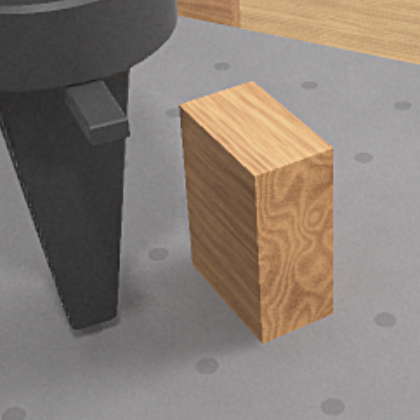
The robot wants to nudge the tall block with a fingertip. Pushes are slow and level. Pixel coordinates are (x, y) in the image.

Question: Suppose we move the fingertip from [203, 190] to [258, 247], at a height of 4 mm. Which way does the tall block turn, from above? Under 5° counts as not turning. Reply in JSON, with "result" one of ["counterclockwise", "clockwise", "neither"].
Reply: {"result": "clockwise"}
